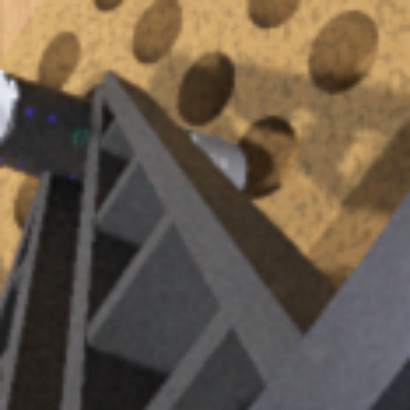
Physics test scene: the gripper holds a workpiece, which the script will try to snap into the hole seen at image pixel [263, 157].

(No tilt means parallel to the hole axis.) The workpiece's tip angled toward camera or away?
away
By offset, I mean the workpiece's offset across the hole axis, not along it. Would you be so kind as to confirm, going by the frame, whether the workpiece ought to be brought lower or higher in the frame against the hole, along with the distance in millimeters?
Higher, 5 mm
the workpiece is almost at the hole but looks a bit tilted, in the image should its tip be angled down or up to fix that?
its tip should be angled down.
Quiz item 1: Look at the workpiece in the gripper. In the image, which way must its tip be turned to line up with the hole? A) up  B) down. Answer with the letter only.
B
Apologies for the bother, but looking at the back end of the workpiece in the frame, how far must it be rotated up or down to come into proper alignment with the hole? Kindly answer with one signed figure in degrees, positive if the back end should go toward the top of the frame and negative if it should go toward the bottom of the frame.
+5°
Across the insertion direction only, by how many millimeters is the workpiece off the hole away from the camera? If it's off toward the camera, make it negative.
+5 mm
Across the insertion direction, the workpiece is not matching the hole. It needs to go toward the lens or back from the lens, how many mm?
Toward the lens, 5 mm.
